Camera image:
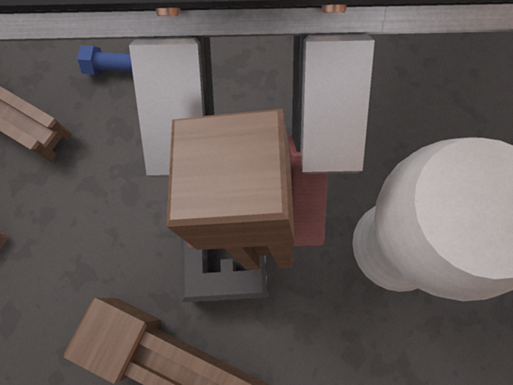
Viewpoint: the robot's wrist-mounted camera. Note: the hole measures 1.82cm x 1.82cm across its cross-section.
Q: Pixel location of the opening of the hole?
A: (226, 247)
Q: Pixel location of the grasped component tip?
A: (269, 246)
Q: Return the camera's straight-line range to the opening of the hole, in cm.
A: 15.6 cm
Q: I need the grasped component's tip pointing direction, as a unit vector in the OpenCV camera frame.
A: [0.14, 0.33, 0.93]
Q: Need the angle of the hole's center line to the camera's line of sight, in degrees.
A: 10 deg
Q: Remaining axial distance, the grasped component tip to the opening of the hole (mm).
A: Hard to tell from nearly end-on: roughly 0 to 13 mm. A side view would settle it.
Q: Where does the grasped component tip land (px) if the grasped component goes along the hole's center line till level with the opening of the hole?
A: (269, 249)
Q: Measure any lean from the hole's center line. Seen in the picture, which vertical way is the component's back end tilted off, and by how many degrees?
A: Up, 5°
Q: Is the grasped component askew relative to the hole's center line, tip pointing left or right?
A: right
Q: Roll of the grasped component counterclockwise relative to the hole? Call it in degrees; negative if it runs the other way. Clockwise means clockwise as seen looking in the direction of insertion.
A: -1
